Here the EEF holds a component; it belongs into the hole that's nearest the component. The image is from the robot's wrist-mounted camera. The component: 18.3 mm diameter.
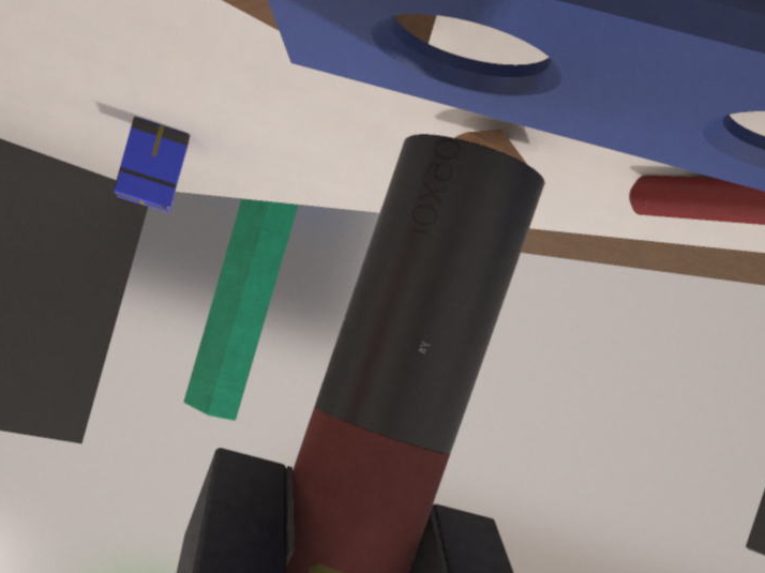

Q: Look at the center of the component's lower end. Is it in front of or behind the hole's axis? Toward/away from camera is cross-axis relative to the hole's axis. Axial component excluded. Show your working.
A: Tip at [474, 160], hole at [464, 58]
Gap along the axis ≈ 9.7 mm
Pushed straight in, it lands at [497, 84]
Its miss has a component of 17.2 px away from the viewer
Scale that way ≈ 2.68 px/mm
Offset = 17.2 / 2.68 = 6.4 mm
So: Behind
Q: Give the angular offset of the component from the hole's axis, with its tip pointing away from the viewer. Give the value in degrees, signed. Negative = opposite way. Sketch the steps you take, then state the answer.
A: If it were straight, the component would be seen about 77° from end-on
It's seen about 77° from end-on
Its back end leans 77 - 77 = 0°
So: 0
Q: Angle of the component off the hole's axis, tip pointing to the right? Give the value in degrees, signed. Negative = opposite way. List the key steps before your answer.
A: Tip at [474, 160]
50 mm back along its center line: [345, 534]
If it were straight, that would be at [359, 538]
The difference has a component of 14.6 px to the left
At about 7.82 px/mm, that's 14.6 / 7.82 = 1.9 mm
Its back end leans asin(1.9 / 50) = 2° that way, so its tip points to the right
So: 2
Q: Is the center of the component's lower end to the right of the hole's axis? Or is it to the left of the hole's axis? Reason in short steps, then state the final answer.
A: Tip at [474, 160], hole at [464, 58]
Gap along the axis ≈ 9.7 mm
Pushed straight in, it lands at [497, 84]
Its miss has a component of 39.0 px to the right
Scale that way ≈ 8.31 px/mm
Offset = 39.0 / 8.31 = 4.7 mm
So: Right
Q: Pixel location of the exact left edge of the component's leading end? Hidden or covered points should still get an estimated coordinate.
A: [405, 138]
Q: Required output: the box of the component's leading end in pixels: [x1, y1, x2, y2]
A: [405, 131, 546, 186]
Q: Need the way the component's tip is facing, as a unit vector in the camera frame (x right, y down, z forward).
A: [0.32, -0.95, -0.06]
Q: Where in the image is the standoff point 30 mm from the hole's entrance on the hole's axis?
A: [391, 303]
